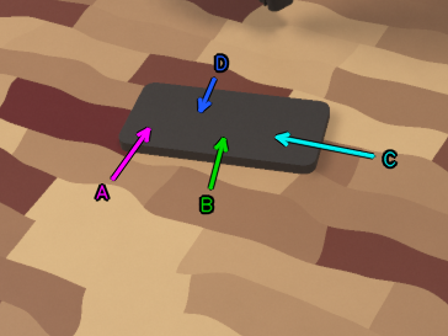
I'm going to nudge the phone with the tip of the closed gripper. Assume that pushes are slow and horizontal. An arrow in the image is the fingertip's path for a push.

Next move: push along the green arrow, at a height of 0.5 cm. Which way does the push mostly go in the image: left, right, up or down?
up

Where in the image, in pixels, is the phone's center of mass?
(225, 126)

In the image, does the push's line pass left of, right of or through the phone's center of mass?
Through it

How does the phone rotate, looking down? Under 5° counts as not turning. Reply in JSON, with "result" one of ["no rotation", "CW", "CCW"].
{"result": "no rotation"}
